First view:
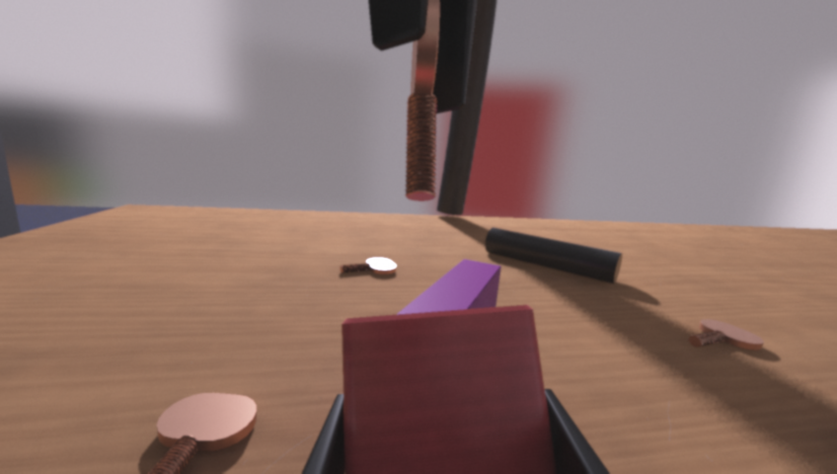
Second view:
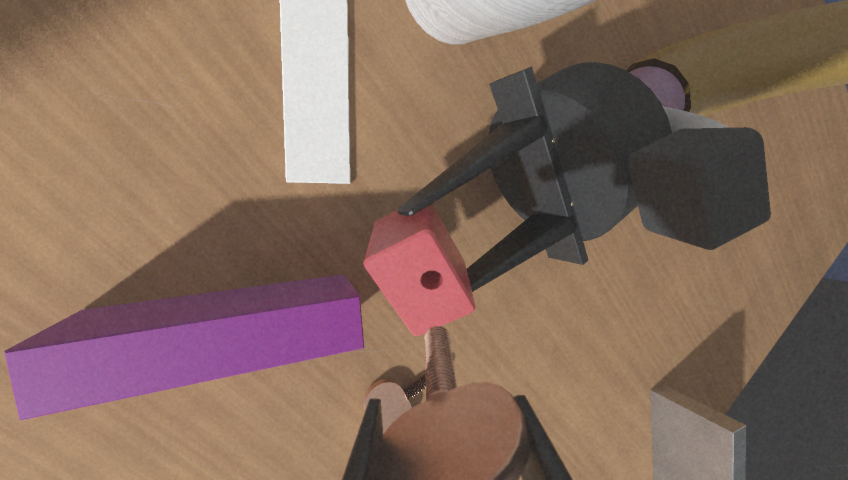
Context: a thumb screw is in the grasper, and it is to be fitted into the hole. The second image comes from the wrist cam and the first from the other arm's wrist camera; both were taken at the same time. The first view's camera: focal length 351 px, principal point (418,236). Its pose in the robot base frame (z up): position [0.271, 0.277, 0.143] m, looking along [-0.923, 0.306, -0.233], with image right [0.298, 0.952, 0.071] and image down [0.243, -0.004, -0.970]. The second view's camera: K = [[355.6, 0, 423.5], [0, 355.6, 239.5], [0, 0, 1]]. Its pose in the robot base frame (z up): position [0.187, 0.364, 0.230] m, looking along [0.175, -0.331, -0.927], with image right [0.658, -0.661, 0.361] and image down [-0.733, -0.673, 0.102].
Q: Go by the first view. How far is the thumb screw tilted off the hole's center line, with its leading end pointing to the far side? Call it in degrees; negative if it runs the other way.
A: +2
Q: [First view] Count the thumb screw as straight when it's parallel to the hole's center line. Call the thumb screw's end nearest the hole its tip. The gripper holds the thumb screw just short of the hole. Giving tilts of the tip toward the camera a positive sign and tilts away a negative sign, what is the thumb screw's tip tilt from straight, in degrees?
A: -2°
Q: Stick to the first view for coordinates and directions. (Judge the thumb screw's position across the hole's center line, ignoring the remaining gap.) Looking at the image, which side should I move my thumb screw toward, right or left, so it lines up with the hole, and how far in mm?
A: Right, 2.6 mm
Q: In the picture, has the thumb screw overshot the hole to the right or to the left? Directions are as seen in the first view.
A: It has overshot to the left.
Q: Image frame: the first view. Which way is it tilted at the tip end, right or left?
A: left
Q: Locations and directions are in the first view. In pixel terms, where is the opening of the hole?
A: (440,311)
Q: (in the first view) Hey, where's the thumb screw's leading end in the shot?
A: (420,197)
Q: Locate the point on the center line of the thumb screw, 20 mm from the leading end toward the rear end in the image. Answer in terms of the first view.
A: (421,124)
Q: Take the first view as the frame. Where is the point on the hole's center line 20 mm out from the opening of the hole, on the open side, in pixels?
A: (433,228)
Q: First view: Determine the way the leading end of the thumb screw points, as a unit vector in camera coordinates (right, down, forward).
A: [-0.02, 0.98, -0.18]
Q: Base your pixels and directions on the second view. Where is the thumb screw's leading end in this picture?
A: (437,336)
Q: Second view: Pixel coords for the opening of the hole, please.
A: (431,280)
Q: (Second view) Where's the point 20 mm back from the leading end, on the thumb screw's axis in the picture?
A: (440,382)
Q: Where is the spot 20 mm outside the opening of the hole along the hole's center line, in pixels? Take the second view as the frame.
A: (433,312)
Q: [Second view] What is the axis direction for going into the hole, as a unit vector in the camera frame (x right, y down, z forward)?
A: [-0.02, -0.43, 0.90]
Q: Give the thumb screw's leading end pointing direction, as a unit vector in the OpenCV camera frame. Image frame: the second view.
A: [-0.01, -0.34, 0.94]
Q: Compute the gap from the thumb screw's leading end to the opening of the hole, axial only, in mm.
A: 28.6
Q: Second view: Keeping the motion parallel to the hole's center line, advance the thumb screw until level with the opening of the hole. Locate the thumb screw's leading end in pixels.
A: (433,285)
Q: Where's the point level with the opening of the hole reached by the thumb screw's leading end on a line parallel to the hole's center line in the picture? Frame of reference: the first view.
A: (429,312)
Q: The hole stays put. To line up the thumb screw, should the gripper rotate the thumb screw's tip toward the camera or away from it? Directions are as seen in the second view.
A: Rotate the tip 6° toward the camera.
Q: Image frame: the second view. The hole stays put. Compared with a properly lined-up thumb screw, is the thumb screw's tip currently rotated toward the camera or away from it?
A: The tip is rotated 6° away from the camera.
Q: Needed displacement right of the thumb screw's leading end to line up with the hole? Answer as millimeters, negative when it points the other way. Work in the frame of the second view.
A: -0.5
